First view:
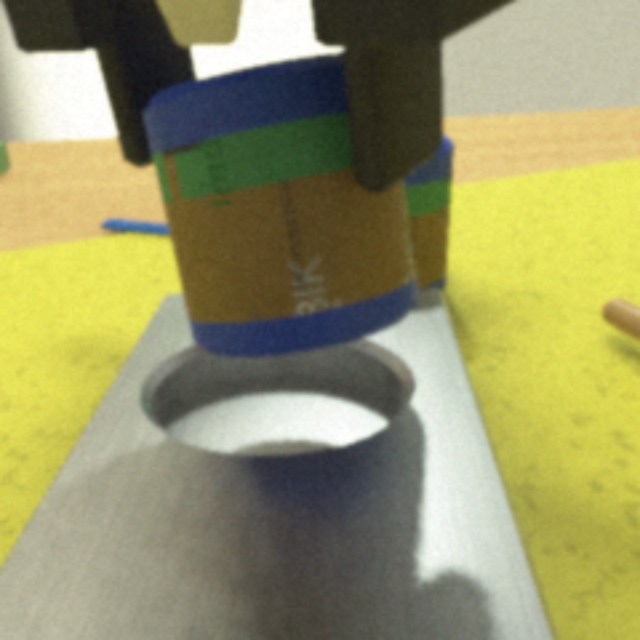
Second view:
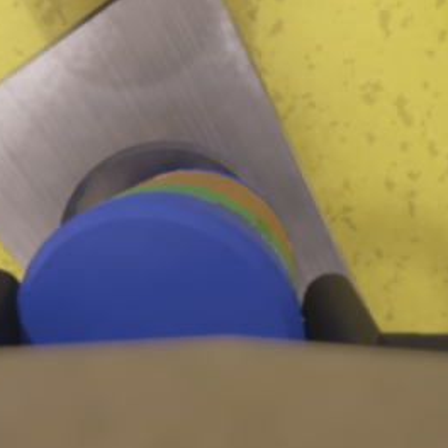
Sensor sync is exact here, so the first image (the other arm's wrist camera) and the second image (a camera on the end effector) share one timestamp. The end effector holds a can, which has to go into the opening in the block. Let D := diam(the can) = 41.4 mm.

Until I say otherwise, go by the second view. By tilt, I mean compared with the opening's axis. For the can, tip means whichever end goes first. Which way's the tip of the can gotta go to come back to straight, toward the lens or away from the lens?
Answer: Toward

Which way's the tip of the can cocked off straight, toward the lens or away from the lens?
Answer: Away

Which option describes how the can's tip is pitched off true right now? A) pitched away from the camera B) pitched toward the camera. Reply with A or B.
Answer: A

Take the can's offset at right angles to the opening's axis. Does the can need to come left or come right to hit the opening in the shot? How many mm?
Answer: Left, 6.2 mm

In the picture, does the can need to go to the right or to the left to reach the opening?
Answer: It needs to go to the left.

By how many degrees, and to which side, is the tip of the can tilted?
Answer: 12° to the right

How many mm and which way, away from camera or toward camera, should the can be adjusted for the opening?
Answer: 1.0 mm away from the camera.

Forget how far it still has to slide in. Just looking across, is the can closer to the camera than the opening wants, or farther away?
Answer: closer

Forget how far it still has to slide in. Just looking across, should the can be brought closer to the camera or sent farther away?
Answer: farther away
